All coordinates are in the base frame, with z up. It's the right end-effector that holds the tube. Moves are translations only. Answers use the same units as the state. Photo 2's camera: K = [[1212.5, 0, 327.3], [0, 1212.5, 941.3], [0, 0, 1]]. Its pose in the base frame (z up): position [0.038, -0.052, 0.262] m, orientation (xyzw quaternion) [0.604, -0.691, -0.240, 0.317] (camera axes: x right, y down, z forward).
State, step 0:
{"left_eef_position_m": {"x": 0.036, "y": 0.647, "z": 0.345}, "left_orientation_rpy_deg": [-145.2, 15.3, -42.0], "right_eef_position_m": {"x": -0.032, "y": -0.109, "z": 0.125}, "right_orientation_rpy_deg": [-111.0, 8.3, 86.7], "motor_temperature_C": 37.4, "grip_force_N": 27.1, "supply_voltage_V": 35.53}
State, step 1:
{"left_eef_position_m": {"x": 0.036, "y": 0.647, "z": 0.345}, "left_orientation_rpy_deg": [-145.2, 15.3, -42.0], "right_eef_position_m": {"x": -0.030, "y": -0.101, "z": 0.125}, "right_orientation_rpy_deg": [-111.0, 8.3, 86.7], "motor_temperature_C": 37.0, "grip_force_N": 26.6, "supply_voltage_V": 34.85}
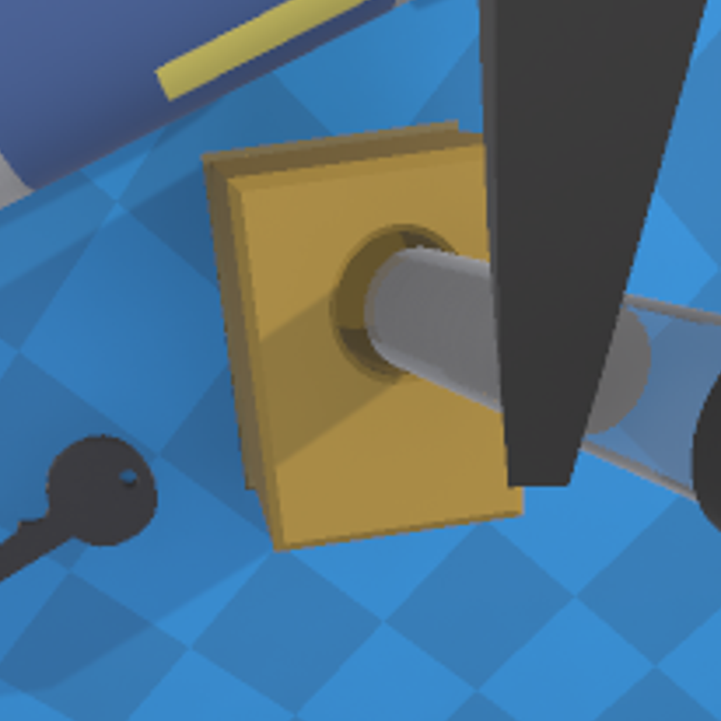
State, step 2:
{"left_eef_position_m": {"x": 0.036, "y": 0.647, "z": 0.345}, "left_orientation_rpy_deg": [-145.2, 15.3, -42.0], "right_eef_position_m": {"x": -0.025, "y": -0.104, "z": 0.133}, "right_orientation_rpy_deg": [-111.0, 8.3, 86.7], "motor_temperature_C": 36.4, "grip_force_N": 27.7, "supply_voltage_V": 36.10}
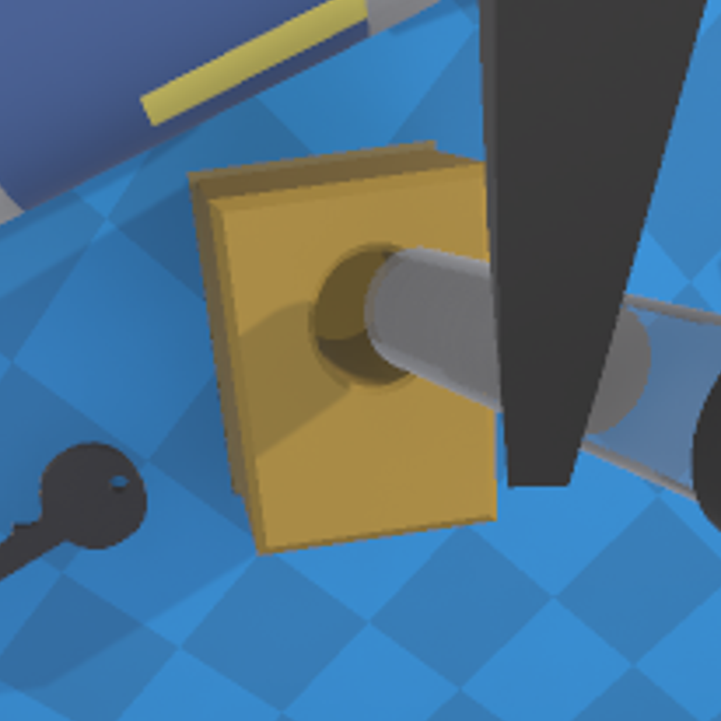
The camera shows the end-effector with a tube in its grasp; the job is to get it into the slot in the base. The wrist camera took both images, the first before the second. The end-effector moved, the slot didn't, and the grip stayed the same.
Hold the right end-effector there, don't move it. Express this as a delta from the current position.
{"x": 0.000, "y": 0.000, "z": 0.000}
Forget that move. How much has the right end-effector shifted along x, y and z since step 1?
{"x": 0.005, "y": -0.003, "z": 0.008}
